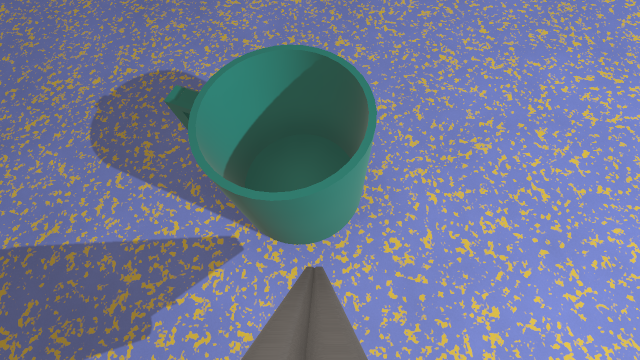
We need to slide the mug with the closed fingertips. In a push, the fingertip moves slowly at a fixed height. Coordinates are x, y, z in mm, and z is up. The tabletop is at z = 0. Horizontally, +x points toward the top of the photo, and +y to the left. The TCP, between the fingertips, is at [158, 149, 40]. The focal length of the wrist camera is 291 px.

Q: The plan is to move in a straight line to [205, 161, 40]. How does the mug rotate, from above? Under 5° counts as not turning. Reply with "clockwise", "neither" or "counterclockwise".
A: neither
